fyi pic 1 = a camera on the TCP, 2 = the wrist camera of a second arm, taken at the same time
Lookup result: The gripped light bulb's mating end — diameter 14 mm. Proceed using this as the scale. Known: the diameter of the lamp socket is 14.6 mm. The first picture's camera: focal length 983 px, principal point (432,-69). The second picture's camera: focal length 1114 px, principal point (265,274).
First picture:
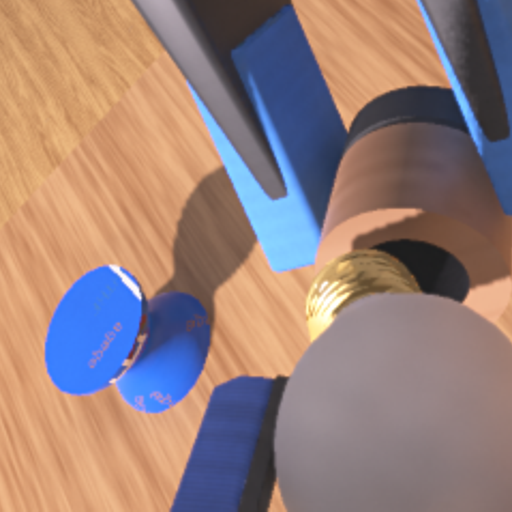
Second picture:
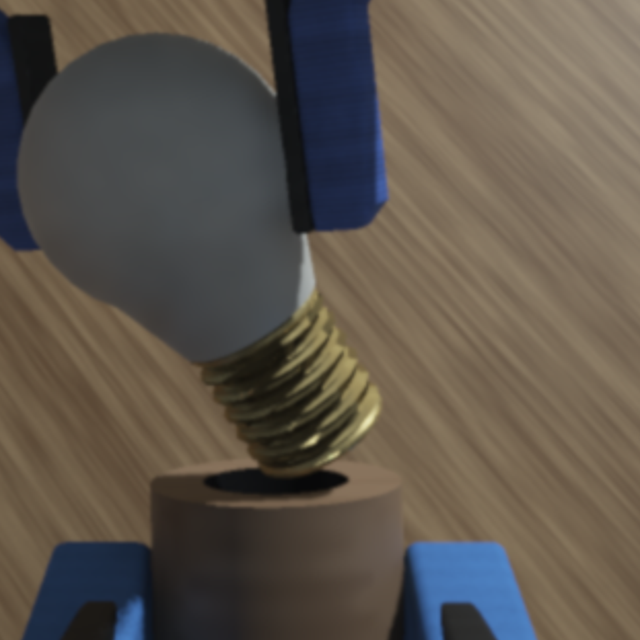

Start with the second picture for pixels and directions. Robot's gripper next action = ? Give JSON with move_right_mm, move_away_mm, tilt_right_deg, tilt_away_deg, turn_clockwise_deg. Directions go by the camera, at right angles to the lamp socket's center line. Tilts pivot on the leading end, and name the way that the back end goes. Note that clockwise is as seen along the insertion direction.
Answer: {"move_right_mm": -4.5, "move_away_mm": 3.4, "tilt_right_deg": 28, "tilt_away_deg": 19, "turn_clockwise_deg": 0}
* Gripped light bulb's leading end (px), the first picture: (361,302)
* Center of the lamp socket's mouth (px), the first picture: (412,279)
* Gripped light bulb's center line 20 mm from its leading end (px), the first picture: (392,385)
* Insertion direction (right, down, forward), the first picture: [0.11, -0.51, 0.85]
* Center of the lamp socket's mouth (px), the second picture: (276,479)
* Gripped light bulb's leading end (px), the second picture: (321,434)
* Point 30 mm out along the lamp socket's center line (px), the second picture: (270,178)
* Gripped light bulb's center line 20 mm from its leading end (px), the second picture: (215,263)
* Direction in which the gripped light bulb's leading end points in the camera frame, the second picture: [0.50, 0.82, 0.28]
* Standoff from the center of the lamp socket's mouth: 5.0 mm
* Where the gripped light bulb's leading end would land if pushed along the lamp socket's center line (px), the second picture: (322,486)
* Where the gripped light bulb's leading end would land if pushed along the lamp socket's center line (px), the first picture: (368,269)
